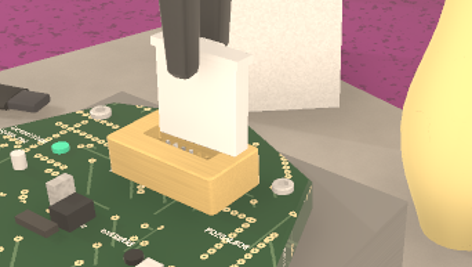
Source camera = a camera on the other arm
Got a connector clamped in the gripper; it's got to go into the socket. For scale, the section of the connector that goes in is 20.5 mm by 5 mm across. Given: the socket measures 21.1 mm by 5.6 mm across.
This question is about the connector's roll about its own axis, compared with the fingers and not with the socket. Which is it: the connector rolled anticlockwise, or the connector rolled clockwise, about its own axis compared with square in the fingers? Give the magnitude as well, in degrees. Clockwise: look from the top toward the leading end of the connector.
12° clockwise
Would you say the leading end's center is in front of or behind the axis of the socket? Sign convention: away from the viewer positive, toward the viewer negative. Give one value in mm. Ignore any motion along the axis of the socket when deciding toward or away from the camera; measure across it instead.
-15
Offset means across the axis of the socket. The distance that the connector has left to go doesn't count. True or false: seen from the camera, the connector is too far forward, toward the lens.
True
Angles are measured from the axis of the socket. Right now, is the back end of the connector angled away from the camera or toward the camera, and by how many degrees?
Away from the camera, 2 degrees
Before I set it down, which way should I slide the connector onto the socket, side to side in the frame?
Left
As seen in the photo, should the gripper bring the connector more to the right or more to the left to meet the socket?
It should bring it more to the left.
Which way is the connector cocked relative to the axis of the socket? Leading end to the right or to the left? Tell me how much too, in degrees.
3° left
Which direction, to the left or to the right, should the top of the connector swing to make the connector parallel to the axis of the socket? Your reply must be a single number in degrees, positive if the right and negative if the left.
-3
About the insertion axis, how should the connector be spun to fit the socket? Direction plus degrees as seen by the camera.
CW 5°
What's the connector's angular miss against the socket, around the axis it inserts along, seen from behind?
5 degrees counterclockwise
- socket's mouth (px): [182, 141]
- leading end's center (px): [203, 140]
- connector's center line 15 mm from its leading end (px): [202, 79]
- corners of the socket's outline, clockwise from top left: [141, 133], [158, 124], [224, 150], [208, 160]
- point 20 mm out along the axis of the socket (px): [175, 67]
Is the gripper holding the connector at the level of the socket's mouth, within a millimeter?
no
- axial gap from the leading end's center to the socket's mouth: 9 mm
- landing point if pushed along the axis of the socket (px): [206, 172]
